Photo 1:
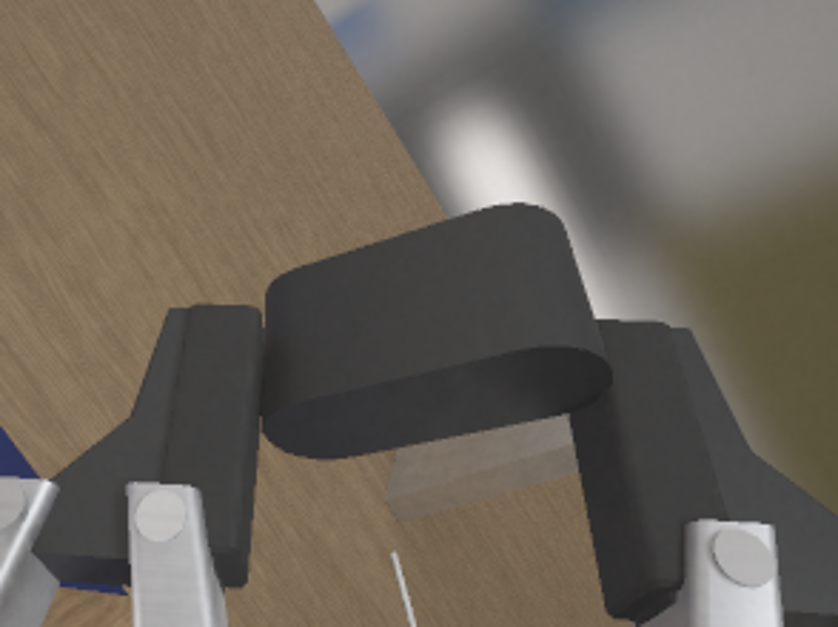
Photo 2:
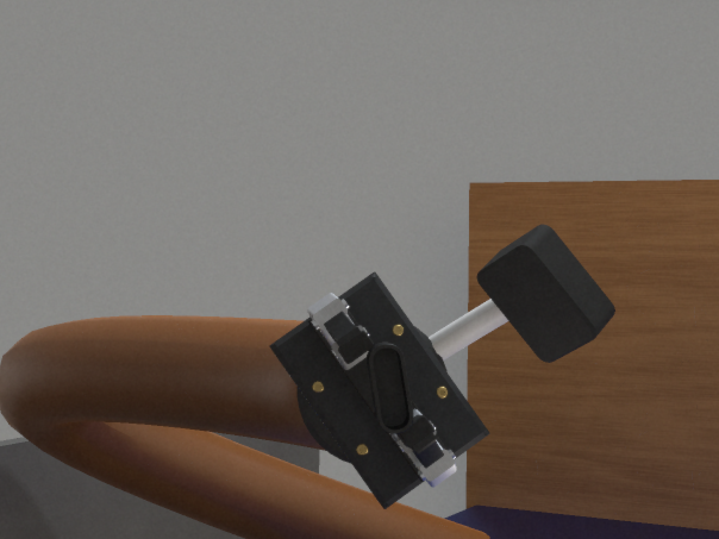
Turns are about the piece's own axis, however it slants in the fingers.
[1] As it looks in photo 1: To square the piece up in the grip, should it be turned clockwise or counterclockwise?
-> clockwise

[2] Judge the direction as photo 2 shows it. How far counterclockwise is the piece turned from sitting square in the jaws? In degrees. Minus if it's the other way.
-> -26

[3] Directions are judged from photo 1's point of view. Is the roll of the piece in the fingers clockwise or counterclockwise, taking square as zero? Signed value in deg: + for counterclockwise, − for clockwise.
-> 26
